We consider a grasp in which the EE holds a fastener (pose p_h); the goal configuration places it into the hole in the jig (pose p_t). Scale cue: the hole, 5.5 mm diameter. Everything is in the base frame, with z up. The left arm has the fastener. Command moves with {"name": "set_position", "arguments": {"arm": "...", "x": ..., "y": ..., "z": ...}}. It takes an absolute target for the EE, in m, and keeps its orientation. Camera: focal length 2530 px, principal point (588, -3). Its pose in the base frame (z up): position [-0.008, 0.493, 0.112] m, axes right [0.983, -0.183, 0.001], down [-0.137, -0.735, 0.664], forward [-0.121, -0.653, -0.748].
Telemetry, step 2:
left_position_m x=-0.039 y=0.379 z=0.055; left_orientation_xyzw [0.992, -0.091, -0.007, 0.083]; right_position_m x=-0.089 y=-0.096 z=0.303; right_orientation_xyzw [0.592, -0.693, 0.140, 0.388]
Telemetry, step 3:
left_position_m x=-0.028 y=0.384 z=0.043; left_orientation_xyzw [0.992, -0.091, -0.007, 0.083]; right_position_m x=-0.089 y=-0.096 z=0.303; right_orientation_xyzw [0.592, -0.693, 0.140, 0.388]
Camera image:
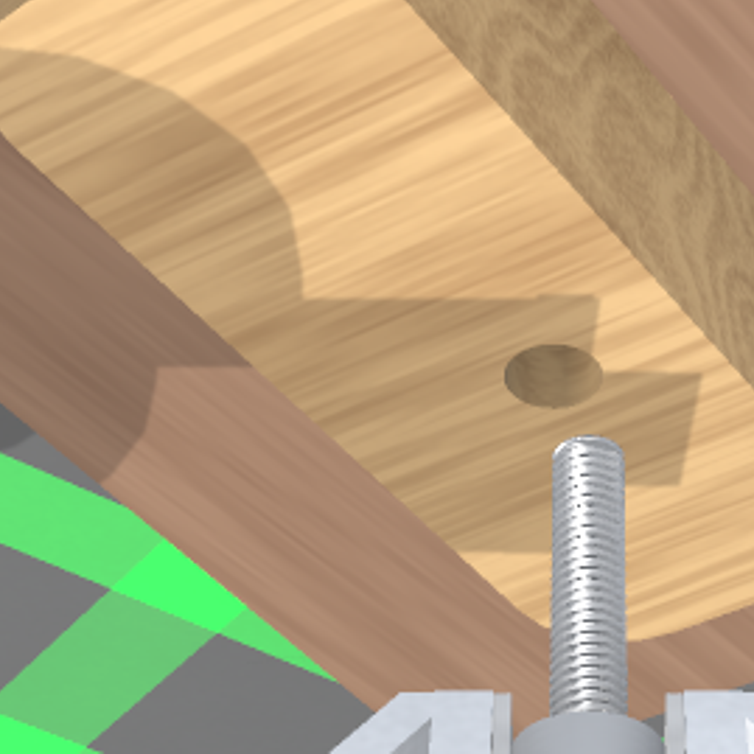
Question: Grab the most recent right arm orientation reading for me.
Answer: [0.592, -0.693, 0.140, 0.388]
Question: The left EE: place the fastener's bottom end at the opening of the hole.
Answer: {"name": "set_position", "arguments": {"arm": "left", "x": -0.030, "y": 0.386, "z": 0.039}}
